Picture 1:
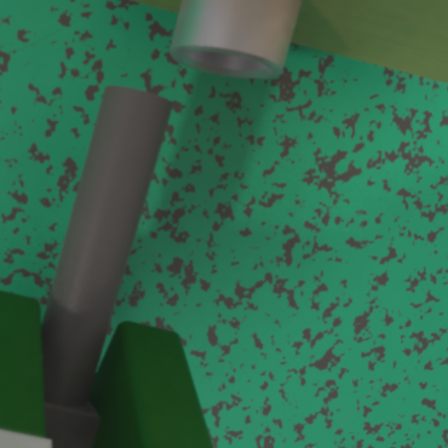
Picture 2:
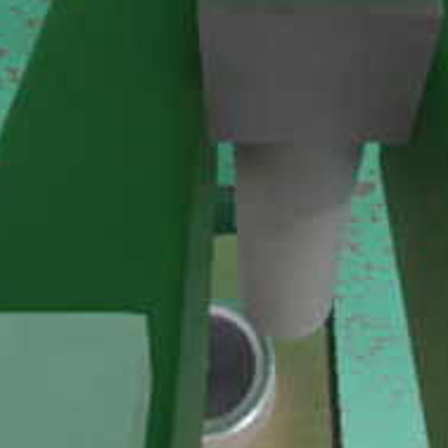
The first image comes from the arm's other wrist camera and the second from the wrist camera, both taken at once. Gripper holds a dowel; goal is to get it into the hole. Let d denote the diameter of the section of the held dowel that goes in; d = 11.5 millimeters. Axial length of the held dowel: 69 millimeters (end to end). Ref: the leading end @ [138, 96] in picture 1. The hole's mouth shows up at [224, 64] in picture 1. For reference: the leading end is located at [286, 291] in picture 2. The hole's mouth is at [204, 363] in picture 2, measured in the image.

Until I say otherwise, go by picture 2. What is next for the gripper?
Swing the dowel's back end 2° left, pivoting on its leading end. Shift the dowel 11.4 mm left and 4.7 mm toward the camera. Then slide it straight in.
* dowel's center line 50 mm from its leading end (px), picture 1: [59, 383]
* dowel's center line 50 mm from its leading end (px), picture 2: [303, 78]
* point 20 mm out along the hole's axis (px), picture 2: [187, 312]
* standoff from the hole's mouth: 6.3 mm
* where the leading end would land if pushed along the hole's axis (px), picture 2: [287, 308]
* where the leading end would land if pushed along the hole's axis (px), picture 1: [148, 55]
